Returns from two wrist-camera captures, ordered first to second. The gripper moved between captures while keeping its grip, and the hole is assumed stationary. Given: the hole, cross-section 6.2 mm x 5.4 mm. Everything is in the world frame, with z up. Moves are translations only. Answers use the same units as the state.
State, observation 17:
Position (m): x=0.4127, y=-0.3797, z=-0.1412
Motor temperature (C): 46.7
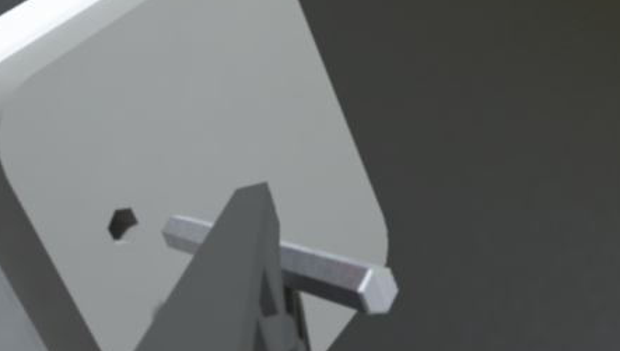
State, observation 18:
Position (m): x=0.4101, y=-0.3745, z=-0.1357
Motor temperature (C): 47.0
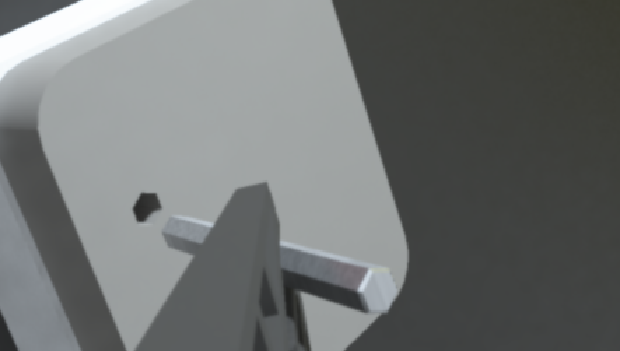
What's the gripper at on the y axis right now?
-0.3745
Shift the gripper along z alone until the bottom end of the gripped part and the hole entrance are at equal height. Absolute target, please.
x=0.4101, y=-0.3745, z=-0.1493
